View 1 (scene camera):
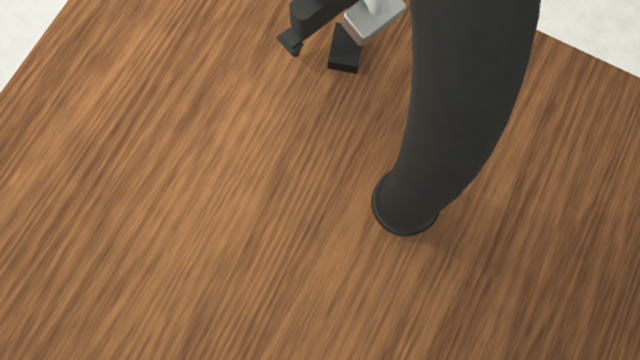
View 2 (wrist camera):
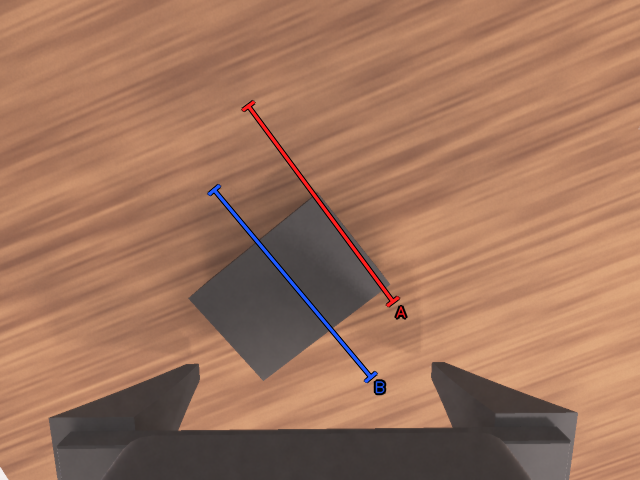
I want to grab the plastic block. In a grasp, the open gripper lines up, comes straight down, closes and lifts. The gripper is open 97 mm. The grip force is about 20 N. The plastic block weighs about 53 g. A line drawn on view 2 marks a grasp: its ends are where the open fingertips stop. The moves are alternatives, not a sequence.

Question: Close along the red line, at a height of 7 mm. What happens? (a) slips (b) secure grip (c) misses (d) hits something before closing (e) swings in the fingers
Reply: b

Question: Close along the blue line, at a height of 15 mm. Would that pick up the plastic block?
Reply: Yes.
